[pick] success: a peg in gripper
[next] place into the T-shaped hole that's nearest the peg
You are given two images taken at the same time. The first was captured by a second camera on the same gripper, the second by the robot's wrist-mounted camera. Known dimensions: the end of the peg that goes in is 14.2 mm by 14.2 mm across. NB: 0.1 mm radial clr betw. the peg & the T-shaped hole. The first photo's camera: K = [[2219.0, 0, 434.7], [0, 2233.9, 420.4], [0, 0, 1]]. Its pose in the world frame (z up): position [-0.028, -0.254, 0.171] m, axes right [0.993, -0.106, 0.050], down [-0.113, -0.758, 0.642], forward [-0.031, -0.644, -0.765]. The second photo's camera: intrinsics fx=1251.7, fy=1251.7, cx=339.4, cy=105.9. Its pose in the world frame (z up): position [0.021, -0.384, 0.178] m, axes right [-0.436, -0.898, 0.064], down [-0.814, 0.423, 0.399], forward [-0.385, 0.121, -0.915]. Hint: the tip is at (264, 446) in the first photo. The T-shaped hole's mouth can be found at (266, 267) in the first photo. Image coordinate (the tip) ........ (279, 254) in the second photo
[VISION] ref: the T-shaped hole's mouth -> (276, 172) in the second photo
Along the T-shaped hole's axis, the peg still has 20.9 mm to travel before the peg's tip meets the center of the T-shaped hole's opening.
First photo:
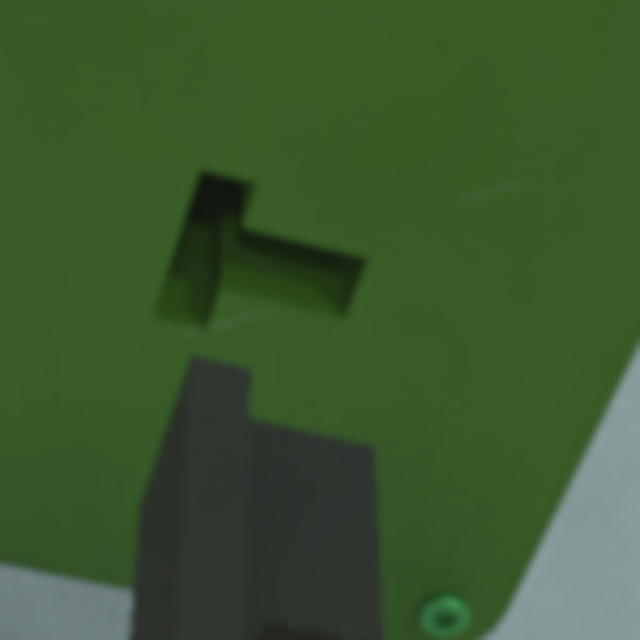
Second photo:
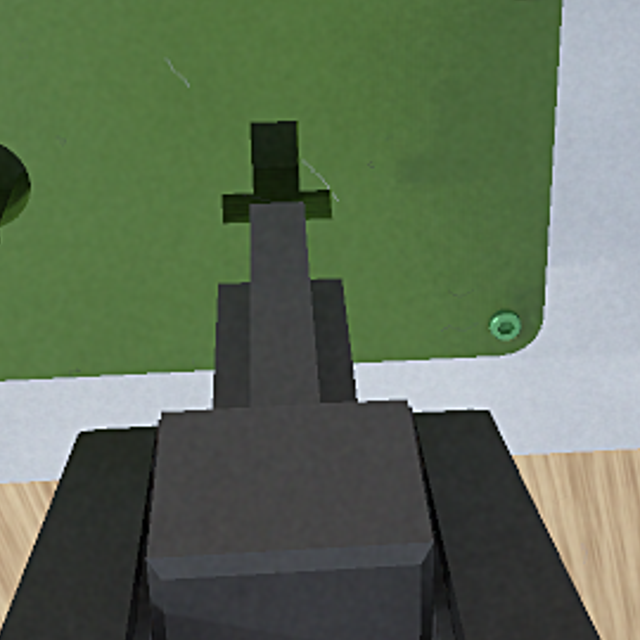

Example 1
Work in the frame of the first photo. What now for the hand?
It's lined up and straight, so push it straight in.
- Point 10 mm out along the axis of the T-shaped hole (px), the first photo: (265, 349)
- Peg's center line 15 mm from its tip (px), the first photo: (262, 599)
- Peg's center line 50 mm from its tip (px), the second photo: (292, 581)
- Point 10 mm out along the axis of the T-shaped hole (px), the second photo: (277, 208)
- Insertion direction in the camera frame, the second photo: [-0.06, -0.40, 0.91]
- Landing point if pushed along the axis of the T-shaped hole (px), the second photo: (276, 172)
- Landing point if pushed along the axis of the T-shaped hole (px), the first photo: (266, 267)
